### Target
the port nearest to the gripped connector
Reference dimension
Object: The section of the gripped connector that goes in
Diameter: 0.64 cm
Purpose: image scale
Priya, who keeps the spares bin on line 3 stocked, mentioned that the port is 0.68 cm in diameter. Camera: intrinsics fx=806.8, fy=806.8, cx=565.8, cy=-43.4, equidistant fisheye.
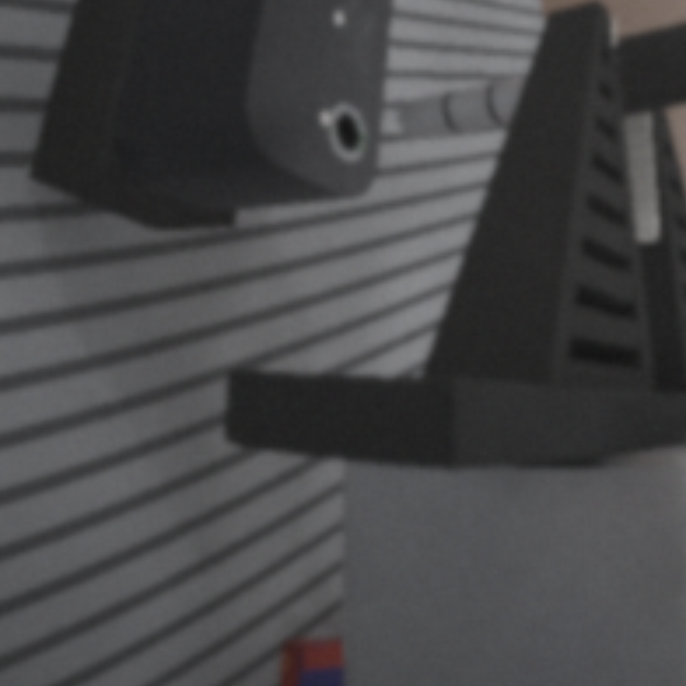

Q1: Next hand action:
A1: It's lined up and straight, so push it straight in.
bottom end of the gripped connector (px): [405, 120]
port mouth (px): [347, 132]
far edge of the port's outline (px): [359, 130]
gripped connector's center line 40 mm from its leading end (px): [644, 72]
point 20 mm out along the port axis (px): [449, 113]
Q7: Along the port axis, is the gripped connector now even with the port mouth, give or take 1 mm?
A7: no
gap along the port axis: 12 mm
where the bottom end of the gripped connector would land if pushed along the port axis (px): [347, 131]
